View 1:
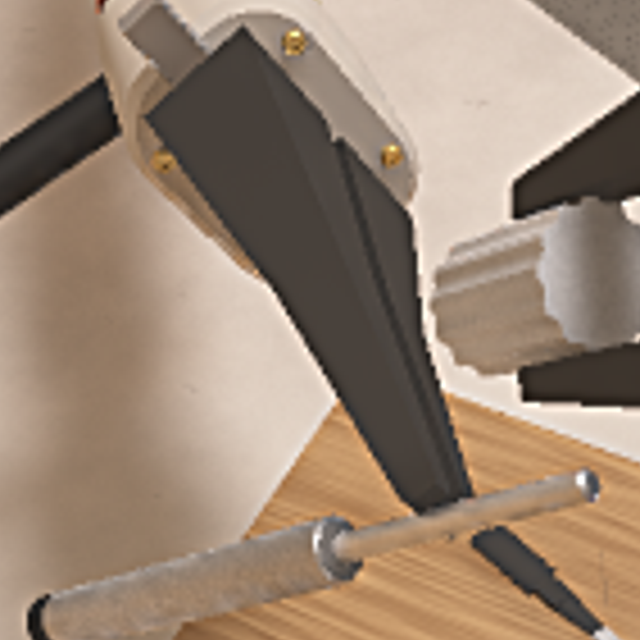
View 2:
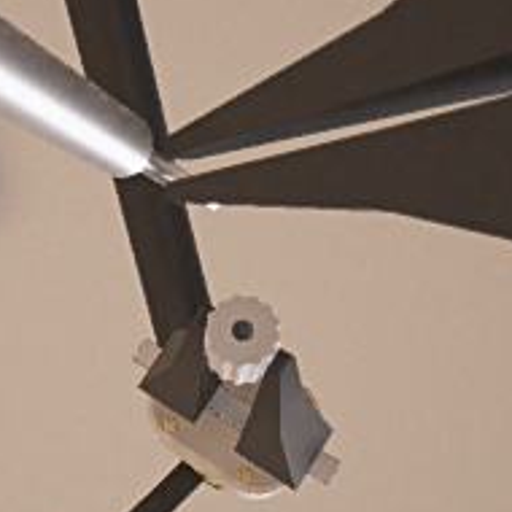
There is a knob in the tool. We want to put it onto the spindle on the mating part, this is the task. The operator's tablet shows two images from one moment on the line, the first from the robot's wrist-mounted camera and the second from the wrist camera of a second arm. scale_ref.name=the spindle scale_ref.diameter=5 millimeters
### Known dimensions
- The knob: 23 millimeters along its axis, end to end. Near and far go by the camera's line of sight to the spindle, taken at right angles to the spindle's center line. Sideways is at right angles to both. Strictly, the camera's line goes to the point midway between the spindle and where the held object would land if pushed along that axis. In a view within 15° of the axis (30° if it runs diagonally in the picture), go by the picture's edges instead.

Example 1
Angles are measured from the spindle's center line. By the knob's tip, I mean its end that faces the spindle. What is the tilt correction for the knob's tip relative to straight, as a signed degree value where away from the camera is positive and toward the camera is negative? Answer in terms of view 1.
-20°
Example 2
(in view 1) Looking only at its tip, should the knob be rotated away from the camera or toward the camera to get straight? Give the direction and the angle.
Toward the camera, 20°
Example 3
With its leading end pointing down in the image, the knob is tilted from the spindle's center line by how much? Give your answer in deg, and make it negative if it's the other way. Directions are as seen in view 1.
-5
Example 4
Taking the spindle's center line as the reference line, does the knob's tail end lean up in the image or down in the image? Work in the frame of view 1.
down
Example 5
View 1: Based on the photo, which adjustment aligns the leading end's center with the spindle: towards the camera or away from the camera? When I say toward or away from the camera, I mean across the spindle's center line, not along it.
away
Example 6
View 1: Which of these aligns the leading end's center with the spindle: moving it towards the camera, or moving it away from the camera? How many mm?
18 mm away
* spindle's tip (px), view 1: [593, 484]
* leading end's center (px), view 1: [487, 307]
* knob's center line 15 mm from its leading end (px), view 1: [559, 287]
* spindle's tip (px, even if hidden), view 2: [210, 200]
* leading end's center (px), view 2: [242, 330]
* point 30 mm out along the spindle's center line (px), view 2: [245, 222]
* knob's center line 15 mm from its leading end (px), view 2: [240, 344]
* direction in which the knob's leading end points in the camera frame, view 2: [-0.13, -0.25, -0.96]
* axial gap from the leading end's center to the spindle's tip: 3 mm
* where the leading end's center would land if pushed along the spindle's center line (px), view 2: [238, 329]
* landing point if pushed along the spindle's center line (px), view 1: [468, 314]
